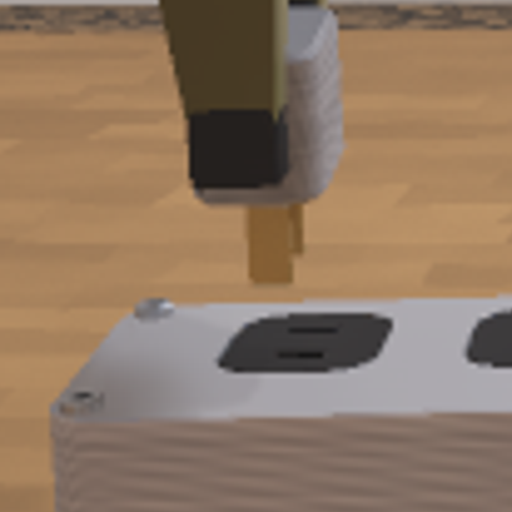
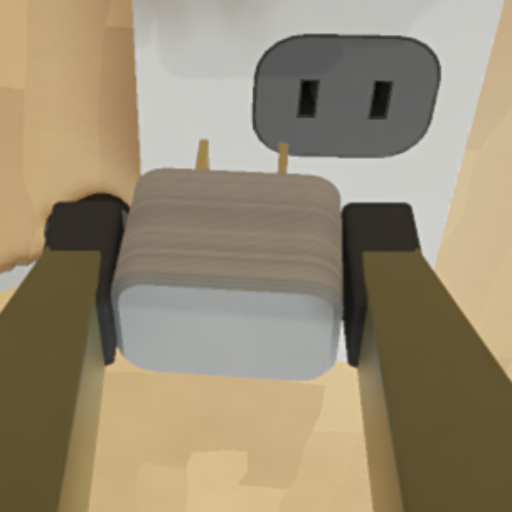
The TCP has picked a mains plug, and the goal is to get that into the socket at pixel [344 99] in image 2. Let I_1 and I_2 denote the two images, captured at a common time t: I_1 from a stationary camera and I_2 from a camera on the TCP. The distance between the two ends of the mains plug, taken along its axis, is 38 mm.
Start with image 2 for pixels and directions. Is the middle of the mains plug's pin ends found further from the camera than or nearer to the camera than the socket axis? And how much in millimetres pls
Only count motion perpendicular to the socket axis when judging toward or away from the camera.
Nearer, 3.1 mm

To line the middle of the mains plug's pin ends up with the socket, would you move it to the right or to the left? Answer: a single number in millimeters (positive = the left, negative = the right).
-17.5

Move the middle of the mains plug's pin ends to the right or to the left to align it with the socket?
Right
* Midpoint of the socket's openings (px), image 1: [306, 342]
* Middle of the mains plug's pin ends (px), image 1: [278, 270]
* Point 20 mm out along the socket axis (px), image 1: [300, 221]
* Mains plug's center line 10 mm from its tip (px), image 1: [274, 208]
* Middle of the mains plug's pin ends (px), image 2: [243, 155]
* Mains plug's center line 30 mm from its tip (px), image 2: [229, 289]
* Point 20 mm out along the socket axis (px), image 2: [355, 171]
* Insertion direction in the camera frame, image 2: [0.03, -0.70, 0.72]
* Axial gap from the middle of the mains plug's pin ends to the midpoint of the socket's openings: 17.0 mm
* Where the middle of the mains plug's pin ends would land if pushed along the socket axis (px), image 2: [243, 94]
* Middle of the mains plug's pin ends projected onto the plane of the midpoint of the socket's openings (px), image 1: [283, 376]
